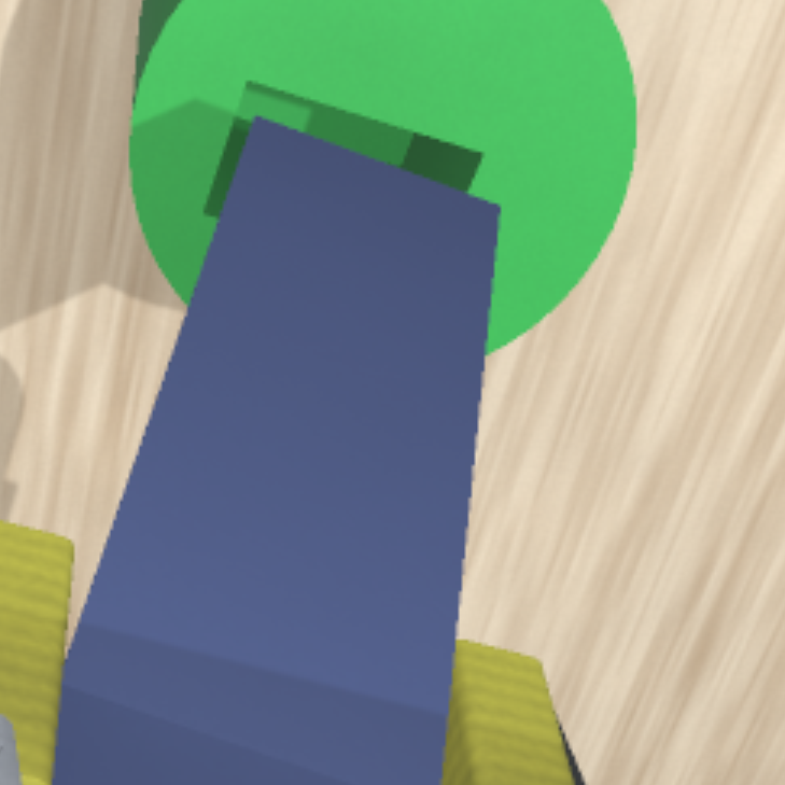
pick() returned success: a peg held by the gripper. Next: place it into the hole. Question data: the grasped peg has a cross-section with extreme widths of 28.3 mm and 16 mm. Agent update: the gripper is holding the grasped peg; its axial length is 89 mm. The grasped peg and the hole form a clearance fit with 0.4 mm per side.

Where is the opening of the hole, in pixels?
[342, 184]

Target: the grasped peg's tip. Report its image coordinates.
[353, 222]

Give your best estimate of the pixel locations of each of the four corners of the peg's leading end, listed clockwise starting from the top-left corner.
[255, 114], [500, 205], [444, 323], [211, 238]

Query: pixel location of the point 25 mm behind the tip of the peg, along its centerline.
[325, 343]

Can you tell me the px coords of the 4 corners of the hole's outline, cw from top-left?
[247, 79], [484, 153], [430, 280], [202, 213]

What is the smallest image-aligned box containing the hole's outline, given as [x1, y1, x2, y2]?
[202, 79, 484, 280]

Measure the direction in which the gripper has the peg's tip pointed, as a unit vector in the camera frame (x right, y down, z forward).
[0.18, -0.66, 0.73]

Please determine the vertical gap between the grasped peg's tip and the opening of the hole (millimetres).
13.7

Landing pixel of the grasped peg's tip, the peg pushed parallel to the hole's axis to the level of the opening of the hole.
[344, 175]

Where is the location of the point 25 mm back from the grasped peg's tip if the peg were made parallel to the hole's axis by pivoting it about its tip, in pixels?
[372, 323]

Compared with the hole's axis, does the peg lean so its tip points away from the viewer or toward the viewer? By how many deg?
3° toward

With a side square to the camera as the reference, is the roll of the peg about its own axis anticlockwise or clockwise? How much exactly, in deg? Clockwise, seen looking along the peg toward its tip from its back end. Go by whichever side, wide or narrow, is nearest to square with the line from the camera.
9° clockwise

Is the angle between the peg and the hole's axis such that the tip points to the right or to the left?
Right

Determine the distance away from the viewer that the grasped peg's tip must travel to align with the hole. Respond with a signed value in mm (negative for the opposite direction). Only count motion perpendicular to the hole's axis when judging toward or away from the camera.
0.9

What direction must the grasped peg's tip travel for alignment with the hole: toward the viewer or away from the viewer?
Away
